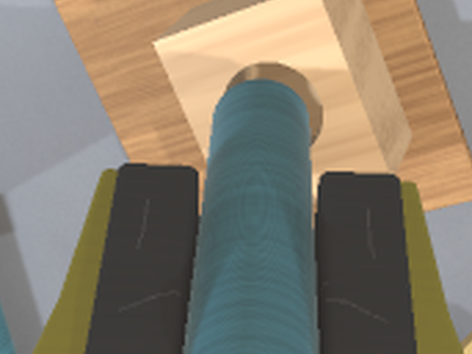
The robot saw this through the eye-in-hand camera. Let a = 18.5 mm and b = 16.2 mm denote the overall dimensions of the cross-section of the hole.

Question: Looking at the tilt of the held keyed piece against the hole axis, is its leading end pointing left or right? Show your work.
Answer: Leading end at [260, 123]
50 mm back along its center line: [252, 324]
If it were straight, that would be at [138, 290]
The difference has a component of 110.4 px right
At about 8.47 px/mm, that's 110.4 / 8.47 = 13.0 mm
Its back end leans asin(13.0 / 50) = 15° that way, so its leading end points left
Answer: Left
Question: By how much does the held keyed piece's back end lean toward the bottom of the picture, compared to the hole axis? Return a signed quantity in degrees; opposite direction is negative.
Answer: +4
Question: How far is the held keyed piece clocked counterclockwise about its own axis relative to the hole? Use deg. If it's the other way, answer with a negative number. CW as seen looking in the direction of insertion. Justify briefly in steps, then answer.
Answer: Across its leading end, its midline runs from [212, 121] to [309, 125]
Matched to the hole, that would run from [217, 140] to [305, 106]
So it's rolled about 26° clockwise
Answer: -26
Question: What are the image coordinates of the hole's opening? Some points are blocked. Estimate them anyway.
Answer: [272, 111]
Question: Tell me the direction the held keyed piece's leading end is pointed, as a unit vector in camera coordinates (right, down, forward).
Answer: [0.04, -0.54, 0.84]
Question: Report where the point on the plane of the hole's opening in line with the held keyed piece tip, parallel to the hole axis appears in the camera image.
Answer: [268, 113]
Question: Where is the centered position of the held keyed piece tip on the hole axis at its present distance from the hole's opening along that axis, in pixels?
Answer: [264, 122]
